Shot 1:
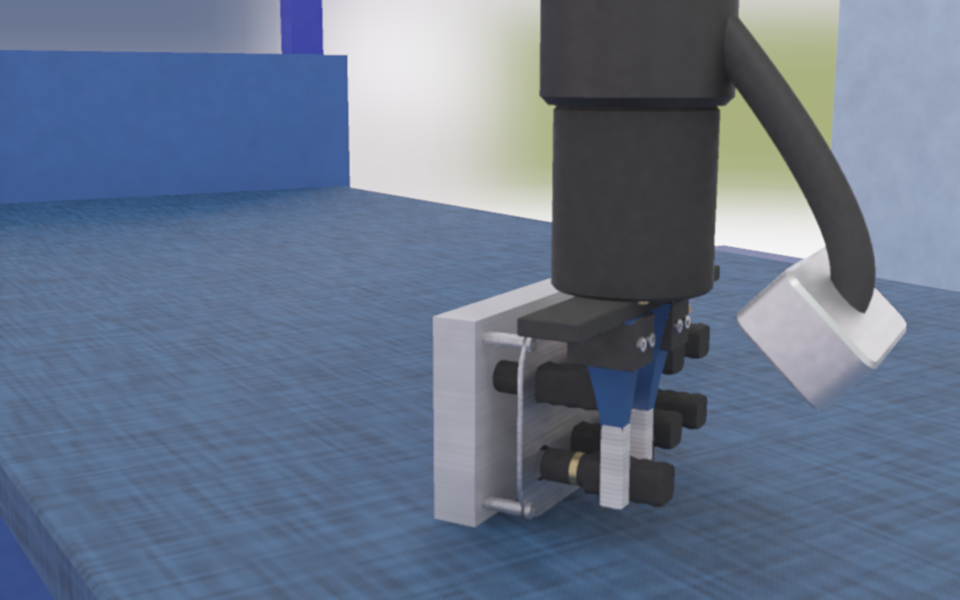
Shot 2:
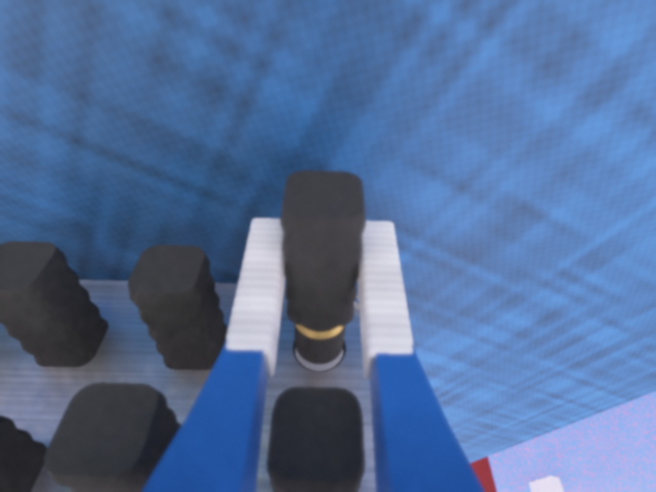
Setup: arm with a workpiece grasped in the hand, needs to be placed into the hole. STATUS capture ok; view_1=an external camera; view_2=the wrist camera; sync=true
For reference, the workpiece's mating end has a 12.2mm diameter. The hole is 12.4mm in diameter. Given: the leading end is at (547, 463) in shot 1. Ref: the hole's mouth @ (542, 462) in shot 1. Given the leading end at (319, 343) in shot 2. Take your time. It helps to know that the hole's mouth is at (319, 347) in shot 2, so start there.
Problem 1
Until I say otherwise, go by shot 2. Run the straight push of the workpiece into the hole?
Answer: Yes. It's lined up and straight, so push it straight in.
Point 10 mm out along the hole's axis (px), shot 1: (567, 467)
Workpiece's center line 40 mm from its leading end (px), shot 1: (648, 482)
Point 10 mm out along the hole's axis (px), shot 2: (319, 324)
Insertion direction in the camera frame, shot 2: [-0.02, 0.72, 0.70]
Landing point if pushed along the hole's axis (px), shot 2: (319, 347)
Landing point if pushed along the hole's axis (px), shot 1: (542, 462)
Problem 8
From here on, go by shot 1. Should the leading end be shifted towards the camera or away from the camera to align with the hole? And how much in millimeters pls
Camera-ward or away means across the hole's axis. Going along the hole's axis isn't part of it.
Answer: 0 mm
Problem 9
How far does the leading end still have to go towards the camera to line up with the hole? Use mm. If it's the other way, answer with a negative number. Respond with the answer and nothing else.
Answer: 0
